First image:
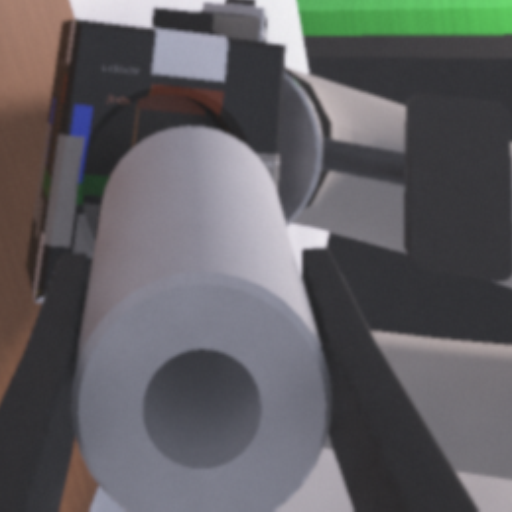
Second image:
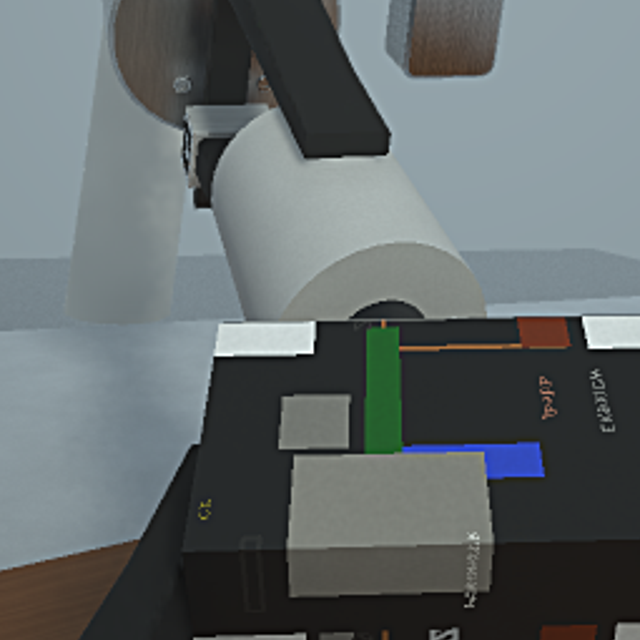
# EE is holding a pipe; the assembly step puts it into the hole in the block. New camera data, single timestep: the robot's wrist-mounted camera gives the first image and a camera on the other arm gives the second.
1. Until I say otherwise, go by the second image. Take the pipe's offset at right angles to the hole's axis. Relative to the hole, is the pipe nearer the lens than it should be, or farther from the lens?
Nearer

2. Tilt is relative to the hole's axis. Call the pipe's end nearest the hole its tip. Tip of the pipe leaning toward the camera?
Yes

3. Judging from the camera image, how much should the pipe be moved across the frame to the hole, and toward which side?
3.6 mm toward the right

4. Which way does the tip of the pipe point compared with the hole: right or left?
Right
